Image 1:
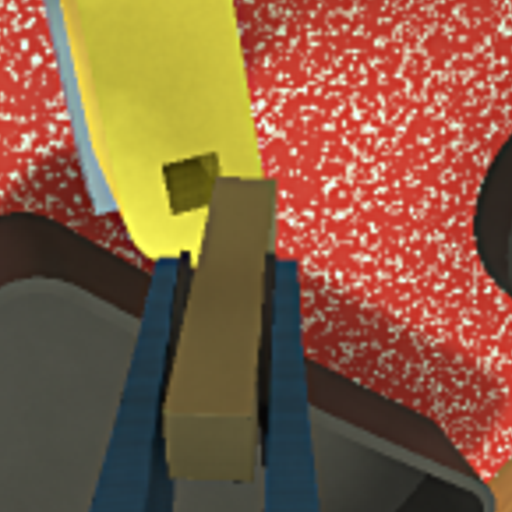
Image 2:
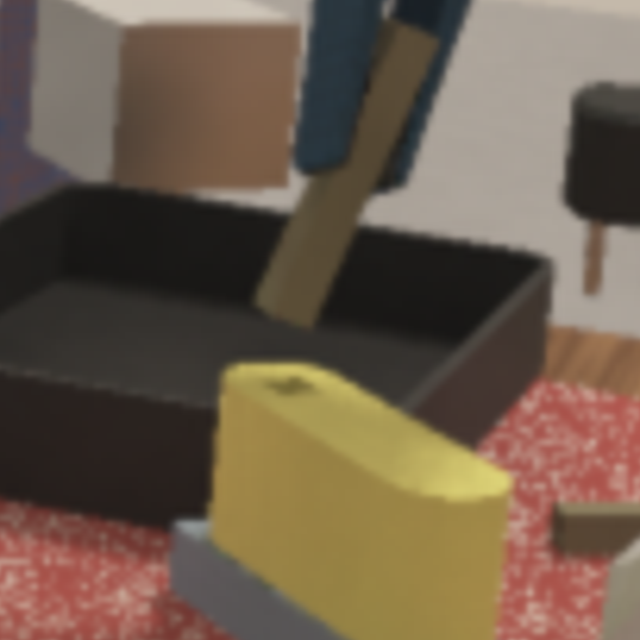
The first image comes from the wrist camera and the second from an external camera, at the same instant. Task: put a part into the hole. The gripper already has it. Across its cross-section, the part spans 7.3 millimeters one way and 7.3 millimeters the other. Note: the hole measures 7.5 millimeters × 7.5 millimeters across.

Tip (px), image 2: (281, 316)
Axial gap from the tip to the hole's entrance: 12.0 mm
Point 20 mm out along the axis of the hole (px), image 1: (237, 251)
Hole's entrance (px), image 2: (291, 386)
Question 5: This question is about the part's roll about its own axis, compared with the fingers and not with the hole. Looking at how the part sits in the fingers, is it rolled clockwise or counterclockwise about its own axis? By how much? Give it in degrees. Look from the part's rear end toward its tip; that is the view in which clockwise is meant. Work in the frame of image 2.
0°
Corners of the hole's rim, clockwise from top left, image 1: (161, 165), (216, 150), (226, 201), (172, 216)
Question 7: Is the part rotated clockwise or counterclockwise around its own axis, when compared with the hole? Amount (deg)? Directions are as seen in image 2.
Clockwise, 9°
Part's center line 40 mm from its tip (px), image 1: (217, 392)
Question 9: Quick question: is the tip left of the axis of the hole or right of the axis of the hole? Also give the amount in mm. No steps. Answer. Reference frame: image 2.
Left, 2.6 mm
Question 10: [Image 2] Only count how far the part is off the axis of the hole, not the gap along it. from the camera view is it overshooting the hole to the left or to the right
to the left
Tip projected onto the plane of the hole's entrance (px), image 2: (274, 390)
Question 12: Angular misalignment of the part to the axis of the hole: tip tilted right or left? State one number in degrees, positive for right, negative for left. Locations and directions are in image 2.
-19
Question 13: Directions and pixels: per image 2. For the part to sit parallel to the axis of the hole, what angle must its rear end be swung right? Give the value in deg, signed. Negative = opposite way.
-19
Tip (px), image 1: (246, 204)
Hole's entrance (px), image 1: (194, 183)
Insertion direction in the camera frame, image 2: [-0.09, 0.97, 0.24]
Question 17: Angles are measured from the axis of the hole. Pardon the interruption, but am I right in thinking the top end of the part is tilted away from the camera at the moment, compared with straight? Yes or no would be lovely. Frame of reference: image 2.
Yes
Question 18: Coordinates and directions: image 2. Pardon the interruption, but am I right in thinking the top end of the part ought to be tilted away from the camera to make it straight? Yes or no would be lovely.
No
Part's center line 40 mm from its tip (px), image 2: (388, 78)
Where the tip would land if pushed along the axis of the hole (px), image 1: (220, 166)
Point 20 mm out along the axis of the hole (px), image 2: (303, 262)
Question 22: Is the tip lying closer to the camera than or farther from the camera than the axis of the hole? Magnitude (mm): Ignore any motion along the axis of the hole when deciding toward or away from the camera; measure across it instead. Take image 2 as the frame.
Closer, 3.2 mm
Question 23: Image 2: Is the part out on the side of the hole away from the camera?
No
